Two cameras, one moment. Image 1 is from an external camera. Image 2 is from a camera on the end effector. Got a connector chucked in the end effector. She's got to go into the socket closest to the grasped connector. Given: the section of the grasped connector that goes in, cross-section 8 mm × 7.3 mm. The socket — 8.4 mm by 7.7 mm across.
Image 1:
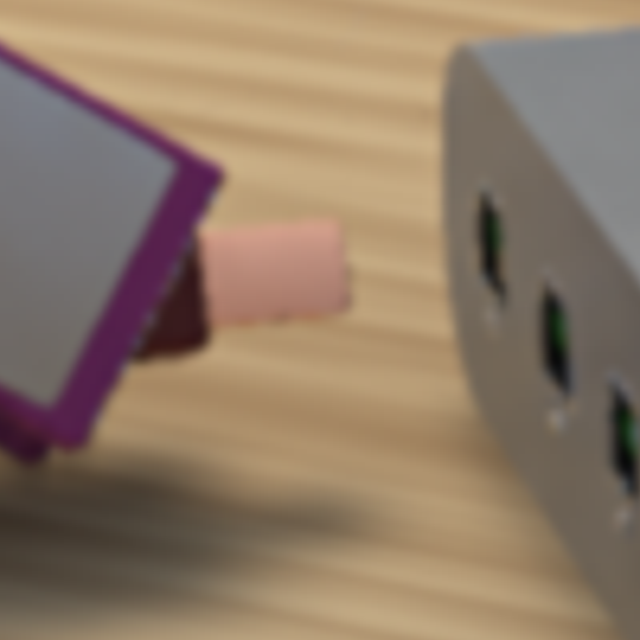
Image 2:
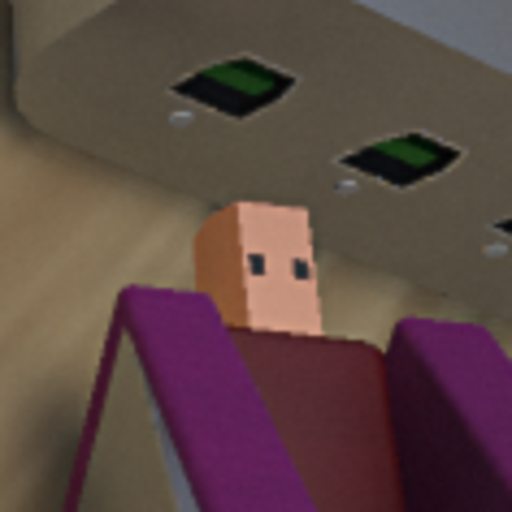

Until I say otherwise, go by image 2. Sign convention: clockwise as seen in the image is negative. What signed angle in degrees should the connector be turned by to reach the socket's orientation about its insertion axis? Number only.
-25

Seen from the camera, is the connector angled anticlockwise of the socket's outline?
Yes
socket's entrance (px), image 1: (491,244)
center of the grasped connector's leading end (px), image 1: (338,267)
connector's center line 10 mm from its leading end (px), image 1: (215,279)
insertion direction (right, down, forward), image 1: [0.99, -0.07, 0.15]
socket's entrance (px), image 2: (237,86)
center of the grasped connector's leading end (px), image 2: (255,222)
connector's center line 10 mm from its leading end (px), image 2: (267,335)
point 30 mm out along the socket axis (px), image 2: (272,420)
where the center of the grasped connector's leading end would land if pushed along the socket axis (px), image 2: (241,91)
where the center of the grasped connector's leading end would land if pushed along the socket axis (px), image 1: (493,252)
